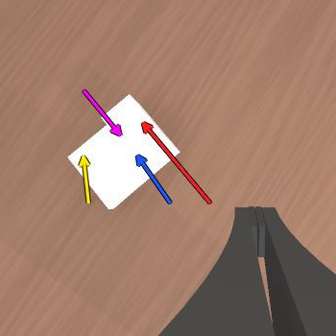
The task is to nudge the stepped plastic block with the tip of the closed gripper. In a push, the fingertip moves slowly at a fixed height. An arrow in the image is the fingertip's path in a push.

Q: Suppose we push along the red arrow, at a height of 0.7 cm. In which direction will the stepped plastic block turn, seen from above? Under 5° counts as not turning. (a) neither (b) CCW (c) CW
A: b
